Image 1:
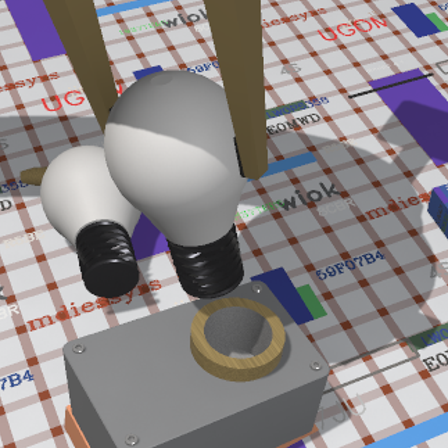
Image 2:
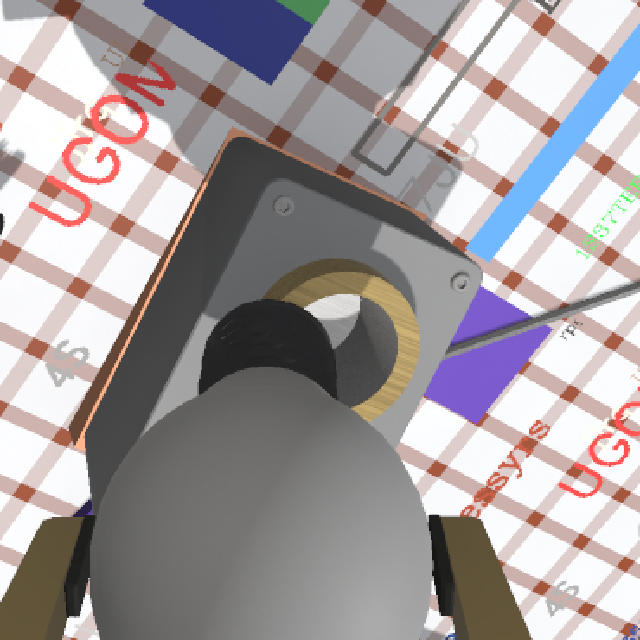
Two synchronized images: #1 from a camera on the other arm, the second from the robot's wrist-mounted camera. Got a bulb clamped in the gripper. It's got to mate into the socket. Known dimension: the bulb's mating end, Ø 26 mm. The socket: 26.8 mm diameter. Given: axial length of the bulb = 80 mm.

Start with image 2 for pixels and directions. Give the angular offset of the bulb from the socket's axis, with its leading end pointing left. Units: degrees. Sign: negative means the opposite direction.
-14.4

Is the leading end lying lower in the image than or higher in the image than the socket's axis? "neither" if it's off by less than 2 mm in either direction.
higher

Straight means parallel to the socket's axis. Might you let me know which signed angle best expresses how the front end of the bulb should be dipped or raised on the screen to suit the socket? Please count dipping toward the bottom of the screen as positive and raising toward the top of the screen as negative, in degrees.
+4.9°

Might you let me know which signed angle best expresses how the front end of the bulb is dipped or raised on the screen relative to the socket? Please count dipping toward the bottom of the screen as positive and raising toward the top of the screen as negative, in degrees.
-4.9°
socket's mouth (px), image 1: [238, 331]
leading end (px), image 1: [212, 277]
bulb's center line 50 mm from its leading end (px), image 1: [183, 164]
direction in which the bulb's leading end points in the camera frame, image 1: [0.10, 0.64, 0.76]
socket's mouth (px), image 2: [338, 353]
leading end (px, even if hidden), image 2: [269, 355]
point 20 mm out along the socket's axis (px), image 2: [369, 396]
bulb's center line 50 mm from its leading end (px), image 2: [262, 529]
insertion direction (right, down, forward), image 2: [-0.25, -0.20, 0.95]
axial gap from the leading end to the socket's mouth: 12.2 mm
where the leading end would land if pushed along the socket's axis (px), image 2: [255, 330]
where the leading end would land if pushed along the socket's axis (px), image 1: [210, 300]

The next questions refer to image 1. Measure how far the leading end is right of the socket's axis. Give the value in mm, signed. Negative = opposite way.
-12.3

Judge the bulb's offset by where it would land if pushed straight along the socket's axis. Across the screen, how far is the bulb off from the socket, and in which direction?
12.3 mm to the left
